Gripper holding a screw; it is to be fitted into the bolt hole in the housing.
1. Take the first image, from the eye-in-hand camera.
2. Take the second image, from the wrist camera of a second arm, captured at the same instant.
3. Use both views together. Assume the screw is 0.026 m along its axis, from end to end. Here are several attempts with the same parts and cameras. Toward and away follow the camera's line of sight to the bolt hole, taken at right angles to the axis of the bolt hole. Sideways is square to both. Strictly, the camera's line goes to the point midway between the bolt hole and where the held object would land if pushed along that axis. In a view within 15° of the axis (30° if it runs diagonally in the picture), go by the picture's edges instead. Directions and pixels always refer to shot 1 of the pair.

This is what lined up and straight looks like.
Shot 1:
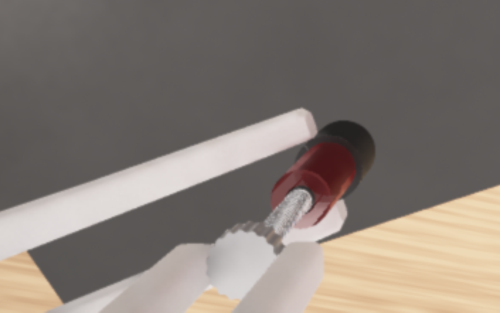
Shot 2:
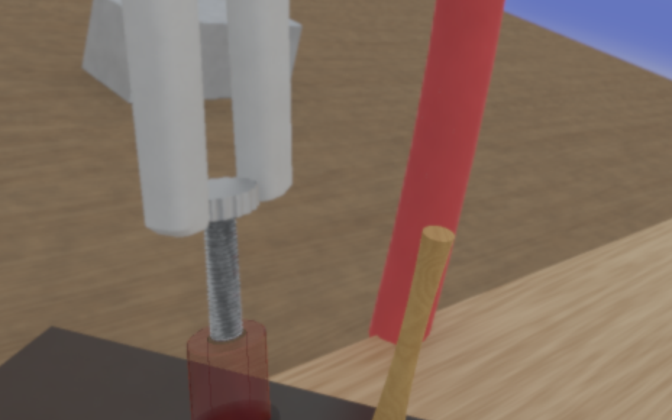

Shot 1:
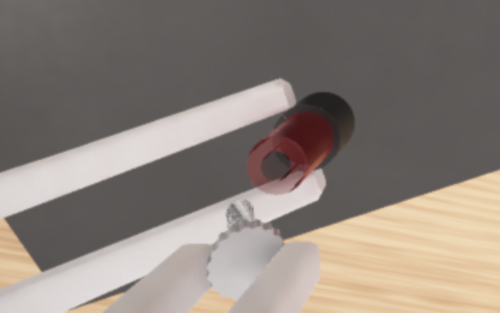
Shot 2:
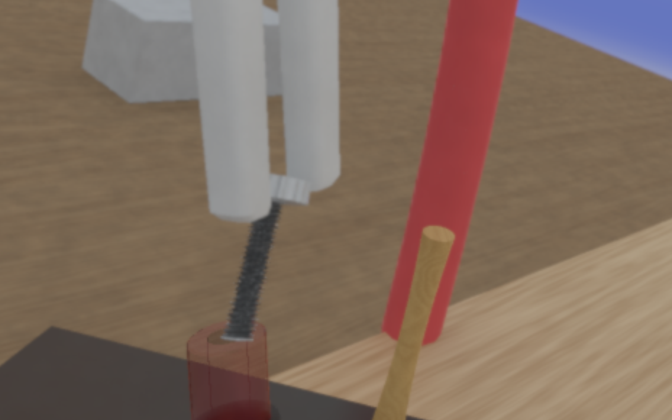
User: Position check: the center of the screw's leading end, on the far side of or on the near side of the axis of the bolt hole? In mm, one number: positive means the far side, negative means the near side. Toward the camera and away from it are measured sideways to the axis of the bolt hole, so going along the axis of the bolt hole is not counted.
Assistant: 9
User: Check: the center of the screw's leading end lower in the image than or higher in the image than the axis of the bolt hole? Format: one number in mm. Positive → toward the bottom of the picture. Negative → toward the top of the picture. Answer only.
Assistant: 2
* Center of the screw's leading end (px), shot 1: (239, 211)
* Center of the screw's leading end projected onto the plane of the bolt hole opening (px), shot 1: (247, 204)
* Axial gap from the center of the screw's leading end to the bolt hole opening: 3 mm

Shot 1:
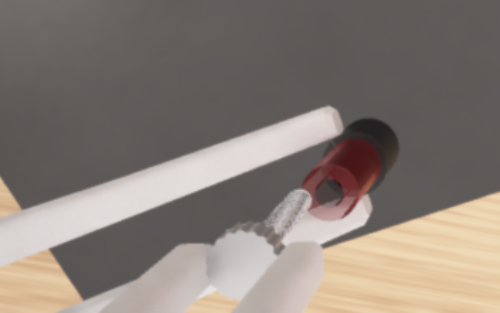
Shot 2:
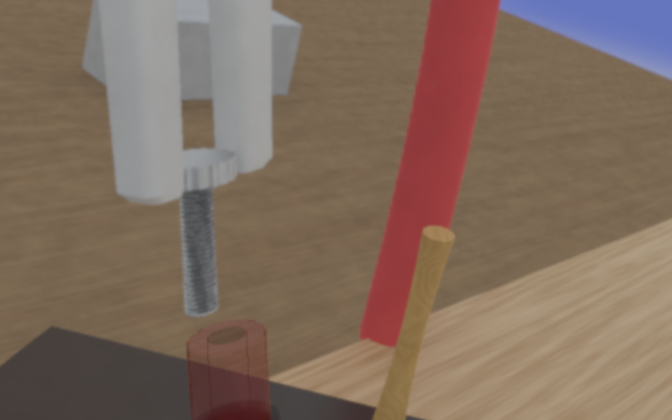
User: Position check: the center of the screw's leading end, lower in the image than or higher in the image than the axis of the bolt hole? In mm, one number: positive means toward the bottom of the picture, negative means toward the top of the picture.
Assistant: -1
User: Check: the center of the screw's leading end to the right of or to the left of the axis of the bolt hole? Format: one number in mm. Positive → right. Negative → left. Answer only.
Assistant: -4
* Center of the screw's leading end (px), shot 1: (299, 200)
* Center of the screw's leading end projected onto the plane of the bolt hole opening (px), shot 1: (311, 188)
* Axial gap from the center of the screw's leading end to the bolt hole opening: 6 mm
